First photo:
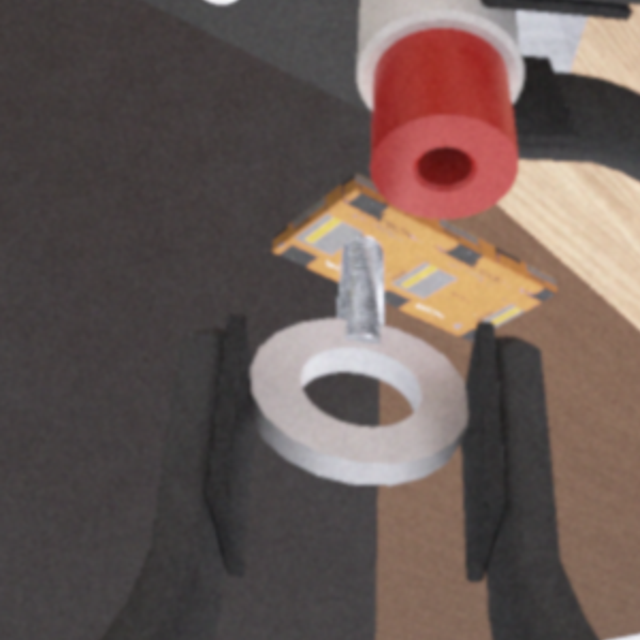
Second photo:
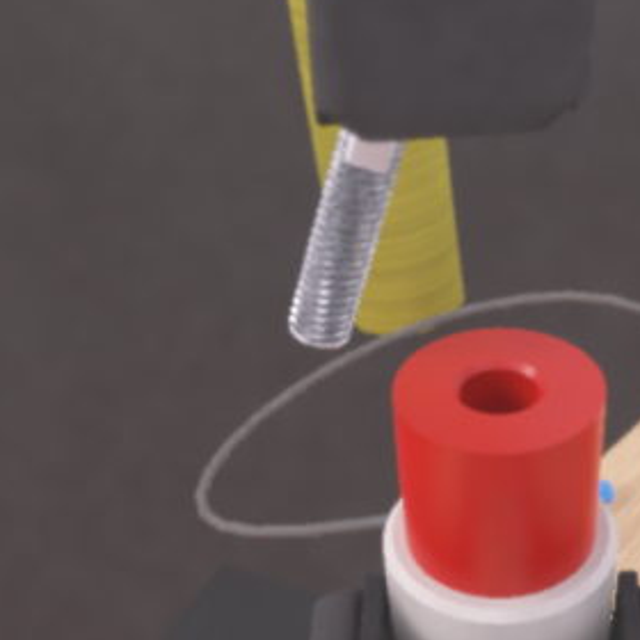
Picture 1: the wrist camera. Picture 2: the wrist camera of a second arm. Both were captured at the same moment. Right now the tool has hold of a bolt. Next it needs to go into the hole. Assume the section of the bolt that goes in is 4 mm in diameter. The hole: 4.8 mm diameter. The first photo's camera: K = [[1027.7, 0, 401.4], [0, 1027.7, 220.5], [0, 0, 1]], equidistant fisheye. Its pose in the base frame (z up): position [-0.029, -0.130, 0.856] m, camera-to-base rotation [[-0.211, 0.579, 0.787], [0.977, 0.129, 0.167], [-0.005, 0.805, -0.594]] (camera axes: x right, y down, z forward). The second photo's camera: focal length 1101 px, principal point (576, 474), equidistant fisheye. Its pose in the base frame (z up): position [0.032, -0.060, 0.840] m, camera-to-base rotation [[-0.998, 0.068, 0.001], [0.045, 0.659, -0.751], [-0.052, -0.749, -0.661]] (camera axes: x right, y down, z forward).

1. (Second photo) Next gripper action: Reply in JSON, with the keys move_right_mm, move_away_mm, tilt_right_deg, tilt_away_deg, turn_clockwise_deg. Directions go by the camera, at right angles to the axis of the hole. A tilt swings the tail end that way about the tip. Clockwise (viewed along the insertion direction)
{"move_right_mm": 10.8, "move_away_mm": -6.3, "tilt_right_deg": -18, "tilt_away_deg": -1, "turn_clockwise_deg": 0}
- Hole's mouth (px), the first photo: (444, 169)
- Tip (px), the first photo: (362, 253)
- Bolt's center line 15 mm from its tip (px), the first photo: (359, 352)
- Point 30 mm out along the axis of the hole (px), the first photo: (457, 489)
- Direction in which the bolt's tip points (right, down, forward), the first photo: [-0.02, -0.50, 0.86]
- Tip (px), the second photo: (318, 332)
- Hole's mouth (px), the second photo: (499, 386)
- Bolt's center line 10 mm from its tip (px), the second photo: (357, 191)
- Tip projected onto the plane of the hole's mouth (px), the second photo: (319, 341)
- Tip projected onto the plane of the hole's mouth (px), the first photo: (363, 247)
